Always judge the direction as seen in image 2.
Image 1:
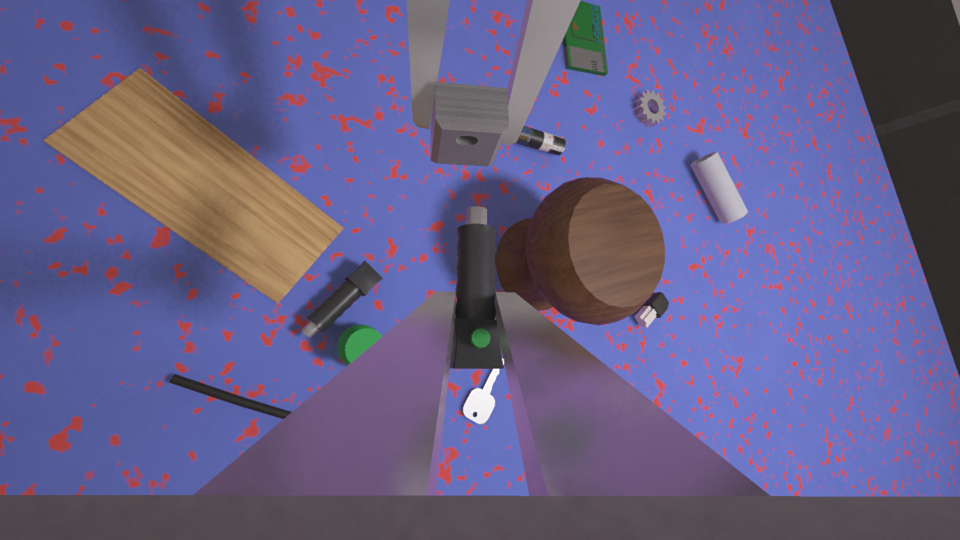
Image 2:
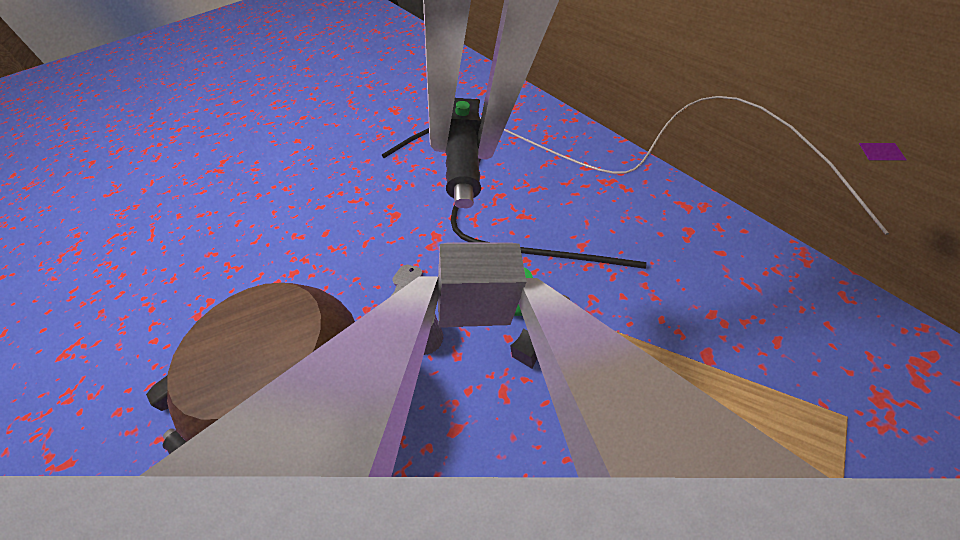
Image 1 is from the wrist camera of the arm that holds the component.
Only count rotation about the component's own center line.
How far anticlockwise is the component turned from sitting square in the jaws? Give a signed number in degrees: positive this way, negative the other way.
+8
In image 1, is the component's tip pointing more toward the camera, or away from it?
Away
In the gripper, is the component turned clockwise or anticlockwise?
Anticlockwise
